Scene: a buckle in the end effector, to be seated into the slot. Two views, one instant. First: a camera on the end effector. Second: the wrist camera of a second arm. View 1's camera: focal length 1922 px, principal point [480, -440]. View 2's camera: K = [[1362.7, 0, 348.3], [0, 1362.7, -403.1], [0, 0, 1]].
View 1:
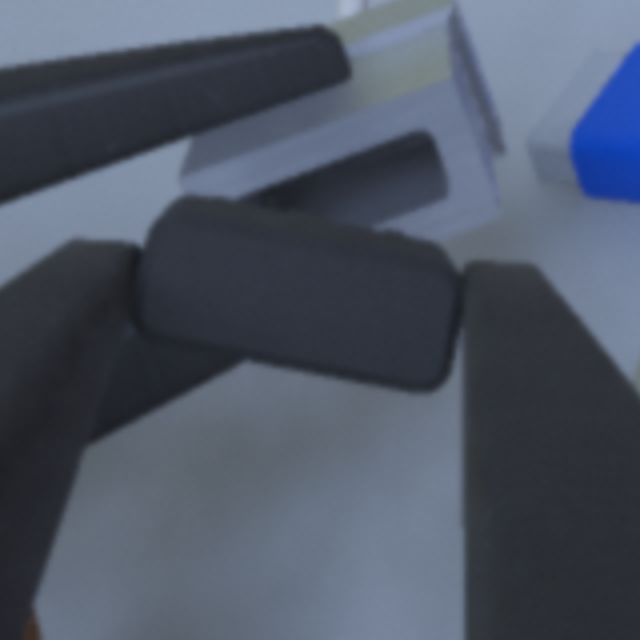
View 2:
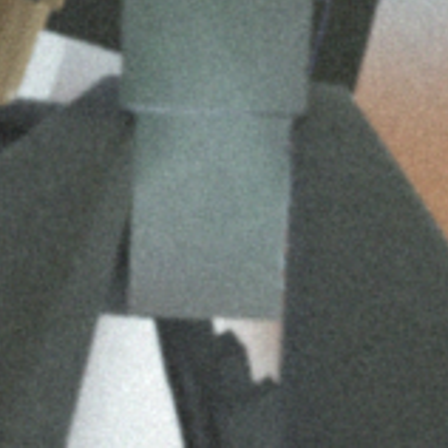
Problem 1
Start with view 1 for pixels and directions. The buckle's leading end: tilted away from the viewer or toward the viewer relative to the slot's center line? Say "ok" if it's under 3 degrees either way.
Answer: away

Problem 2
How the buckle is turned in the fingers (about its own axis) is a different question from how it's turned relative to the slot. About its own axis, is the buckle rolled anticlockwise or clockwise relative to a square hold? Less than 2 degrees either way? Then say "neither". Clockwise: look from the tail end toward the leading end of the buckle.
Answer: clockwise

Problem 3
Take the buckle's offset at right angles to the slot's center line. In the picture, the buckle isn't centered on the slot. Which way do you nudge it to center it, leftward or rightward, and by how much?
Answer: Rightward, 3 mm

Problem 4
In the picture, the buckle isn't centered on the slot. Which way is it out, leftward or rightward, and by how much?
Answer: Leftward, 3 mm

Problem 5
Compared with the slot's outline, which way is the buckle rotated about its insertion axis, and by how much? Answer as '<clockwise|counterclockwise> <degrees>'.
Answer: clockwise 32

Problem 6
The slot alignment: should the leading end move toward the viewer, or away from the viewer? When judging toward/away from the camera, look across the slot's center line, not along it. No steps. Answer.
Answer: toward

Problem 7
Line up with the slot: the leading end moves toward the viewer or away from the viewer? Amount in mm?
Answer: toward, 1 mm
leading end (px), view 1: [301, 249]
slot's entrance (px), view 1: [340, 198]
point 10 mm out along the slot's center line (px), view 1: [337, 233]
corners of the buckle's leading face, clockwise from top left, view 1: [212, 194], [405, 231], [391, 305], [196, 267]
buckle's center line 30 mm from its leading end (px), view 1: [300, 288]
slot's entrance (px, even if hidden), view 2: [216, 232]
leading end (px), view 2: [211, 349]
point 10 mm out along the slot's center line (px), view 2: [213, 314]
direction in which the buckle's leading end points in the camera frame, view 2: [-0.16, -0.96, -0.25]
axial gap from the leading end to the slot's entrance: 12 mm
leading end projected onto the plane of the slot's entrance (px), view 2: [216, 251]
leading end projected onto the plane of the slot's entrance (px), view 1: [307, 208]

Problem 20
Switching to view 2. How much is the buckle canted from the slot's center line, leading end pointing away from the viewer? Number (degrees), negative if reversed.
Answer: -6

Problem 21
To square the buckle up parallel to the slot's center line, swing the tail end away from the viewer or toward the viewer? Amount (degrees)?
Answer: toward, 6 degrees
